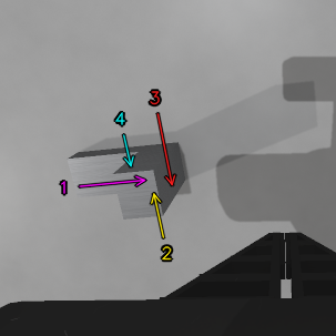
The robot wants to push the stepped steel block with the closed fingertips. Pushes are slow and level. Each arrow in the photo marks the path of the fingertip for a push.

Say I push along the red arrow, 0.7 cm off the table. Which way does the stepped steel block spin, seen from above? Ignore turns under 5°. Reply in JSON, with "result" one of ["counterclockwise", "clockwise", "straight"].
{"result": "clockwise"}
